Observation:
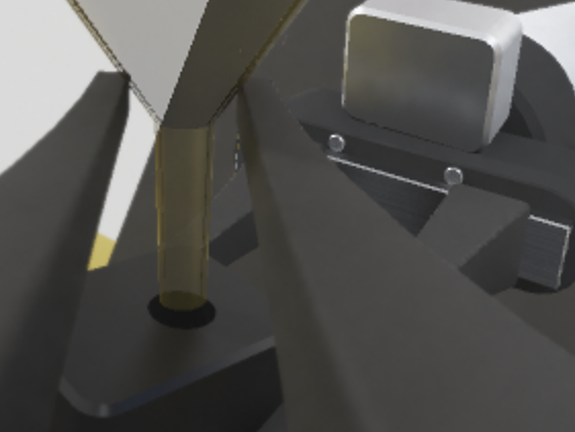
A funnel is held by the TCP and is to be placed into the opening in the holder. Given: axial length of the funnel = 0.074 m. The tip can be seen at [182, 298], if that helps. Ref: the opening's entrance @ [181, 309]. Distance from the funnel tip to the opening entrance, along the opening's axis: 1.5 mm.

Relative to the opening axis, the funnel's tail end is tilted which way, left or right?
Left

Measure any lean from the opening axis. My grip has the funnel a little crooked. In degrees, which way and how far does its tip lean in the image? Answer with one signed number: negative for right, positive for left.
-5.6°

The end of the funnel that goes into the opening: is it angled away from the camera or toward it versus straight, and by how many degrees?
Toward the camera, 2.4°

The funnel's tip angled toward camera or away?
toward

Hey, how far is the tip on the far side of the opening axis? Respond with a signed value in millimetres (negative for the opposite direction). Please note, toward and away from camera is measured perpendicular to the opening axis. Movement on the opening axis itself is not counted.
1

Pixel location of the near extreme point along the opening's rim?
[179, 328]

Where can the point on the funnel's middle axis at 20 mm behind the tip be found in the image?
[184, 178]

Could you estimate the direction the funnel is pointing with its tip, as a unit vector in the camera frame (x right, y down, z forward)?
[-0.02, 0.99, 0.16]

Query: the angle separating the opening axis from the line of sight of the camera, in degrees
58.8

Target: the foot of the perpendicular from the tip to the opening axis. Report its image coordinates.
[182, 300]

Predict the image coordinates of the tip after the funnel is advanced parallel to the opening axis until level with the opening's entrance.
[181, 307]

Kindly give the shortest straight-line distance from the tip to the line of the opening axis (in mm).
1
